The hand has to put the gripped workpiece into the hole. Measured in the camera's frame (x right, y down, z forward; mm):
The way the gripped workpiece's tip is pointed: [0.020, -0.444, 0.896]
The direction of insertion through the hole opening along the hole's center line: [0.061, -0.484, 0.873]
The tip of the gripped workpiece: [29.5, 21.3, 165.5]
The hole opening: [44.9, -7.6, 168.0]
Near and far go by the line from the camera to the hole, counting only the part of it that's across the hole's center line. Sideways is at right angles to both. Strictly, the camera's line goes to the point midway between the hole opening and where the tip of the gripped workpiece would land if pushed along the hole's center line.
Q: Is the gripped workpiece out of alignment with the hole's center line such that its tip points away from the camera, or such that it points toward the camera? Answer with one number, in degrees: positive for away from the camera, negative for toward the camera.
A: 2

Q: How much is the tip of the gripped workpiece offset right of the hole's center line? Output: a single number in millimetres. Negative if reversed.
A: -21.1

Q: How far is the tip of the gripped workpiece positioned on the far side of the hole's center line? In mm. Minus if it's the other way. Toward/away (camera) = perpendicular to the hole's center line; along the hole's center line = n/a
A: 18.4

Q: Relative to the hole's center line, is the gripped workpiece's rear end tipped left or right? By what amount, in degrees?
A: right, 3°
